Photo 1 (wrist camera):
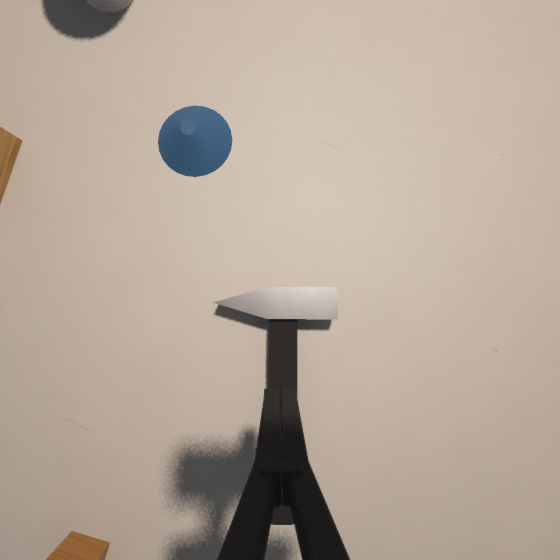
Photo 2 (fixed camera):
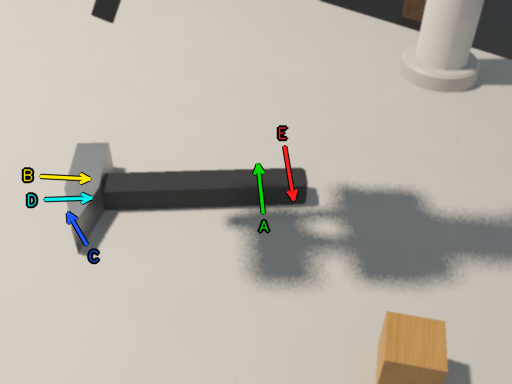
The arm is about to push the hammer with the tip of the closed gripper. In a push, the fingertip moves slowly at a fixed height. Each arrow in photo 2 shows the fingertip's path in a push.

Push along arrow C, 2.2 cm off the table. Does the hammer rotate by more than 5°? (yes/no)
yes
